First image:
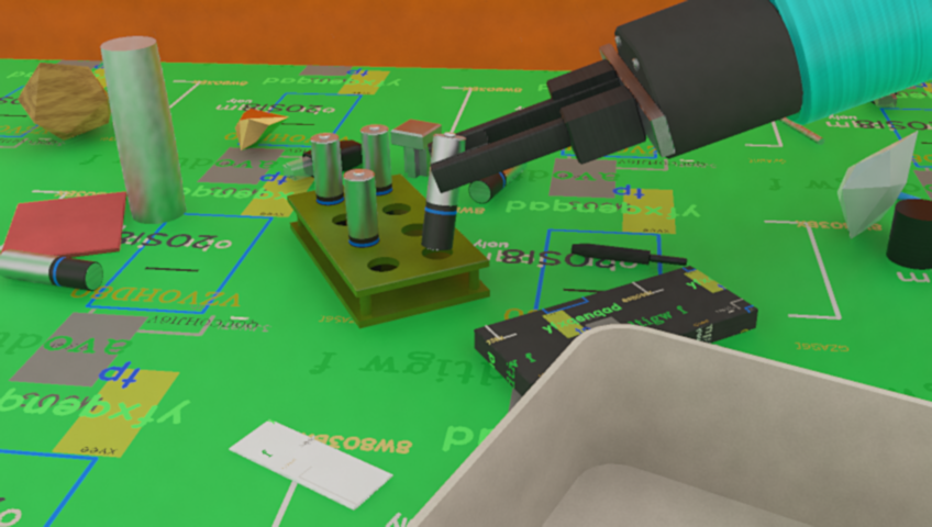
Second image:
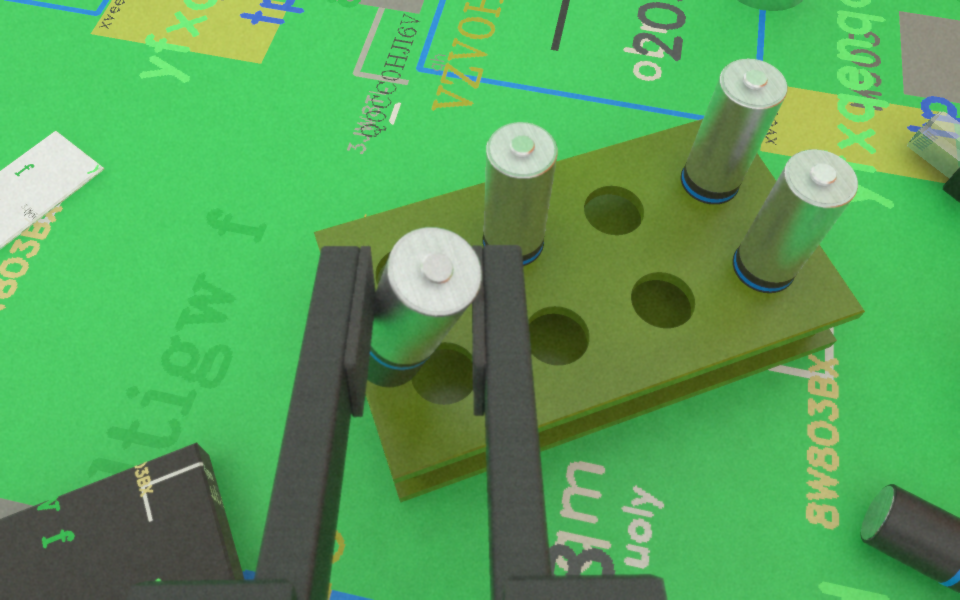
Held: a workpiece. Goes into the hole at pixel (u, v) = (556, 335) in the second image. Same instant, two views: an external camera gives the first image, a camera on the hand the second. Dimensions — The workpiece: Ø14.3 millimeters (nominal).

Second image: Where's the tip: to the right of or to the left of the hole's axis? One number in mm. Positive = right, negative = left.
-36.1
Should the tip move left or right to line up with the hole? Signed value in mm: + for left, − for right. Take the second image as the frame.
-36.1
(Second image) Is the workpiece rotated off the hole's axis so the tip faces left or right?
Left
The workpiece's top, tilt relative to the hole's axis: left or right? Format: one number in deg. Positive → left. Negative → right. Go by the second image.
-14
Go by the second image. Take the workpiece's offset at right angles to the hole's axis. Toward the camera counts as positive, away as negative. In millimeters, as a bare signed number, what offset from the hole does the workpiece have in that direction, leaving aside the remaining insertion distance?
9.5
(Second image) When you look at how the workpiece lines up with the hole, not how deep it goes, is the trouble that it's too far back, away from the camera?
No
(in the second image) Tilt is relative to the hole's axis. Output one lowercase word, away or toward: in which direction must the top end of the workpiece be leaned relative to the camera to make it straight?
away
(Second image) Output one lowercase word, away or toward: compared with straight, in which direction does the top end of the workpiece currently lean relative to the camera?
toward
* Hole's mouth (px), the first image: (416, 229)
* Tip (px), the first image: (436, 246)
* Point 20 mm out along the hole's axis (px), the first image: (414, 191)
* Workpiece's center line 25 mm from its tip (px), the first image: (443, 192)
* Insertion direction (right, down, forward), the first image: [0.02, 0.88, 0.47]
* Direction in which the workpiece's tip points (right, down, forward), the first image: [-0.12, 0.96, 0.24]
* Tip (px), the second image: (388, 354)
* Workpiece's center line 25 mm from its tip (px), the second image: (408, 319)
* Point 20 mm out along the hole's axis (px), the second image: (566, 291)
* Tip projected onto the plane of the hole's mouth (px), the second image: (391, 370)
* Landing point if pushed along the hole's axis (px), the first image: (437, 263)
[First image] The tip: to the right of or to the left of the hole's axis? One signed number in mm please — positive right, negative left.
9.2
